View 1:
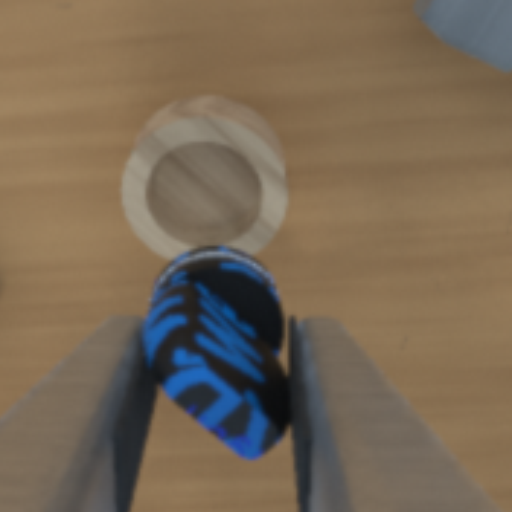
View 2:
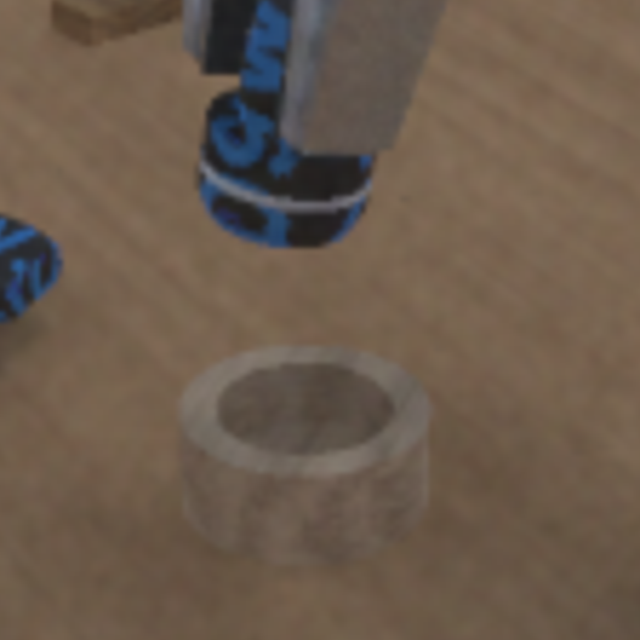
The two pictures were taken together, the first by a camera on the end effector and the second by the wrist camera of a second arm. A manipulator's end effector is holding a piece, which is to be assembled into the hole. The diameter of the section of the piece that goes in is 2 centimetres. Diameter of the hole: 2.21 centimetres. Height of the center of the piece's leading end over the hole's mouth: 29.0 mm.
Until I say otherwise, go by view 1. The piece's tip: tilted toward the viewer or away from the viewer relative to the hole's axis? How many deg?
Away, 8.2°
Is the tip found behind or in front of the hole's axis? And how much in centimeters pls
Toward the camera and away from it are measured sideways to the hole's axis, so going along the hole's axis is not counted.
Behind, 0.4 cm
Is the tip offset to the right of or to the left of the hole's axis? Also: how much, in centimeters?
Right, 0.3 cm
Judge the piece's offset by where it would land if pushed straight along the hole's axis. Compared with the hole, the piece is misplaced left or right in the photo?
Right
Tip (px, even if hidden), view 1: [213, 298]
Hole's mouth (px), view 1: [204, 196]
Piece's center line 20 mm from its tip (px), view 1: [218, 359]
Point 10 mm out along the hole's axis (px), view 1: [201, 219]
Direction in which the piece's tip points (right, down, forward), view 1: [-0.03, -0.31, 0.95]
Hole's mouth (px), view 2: [304, 407]
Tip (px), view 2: [278, 213]
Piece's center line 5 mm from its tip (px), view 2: [284, 174]
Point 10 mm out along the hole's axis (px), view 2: [304, 336]
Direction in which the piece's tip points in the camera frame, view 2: [-0.18, 0.86, 0.49]
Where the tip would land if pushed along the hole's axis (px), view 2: [280, 427]
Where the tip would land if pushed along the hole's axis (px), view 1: [220, 218]
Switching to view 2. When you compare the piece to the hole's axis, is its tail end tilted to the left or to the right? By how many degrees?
Right, 8.9°
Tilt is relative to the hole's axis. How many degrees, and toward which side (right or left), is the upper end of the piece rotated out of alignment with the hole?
8.9° to the right
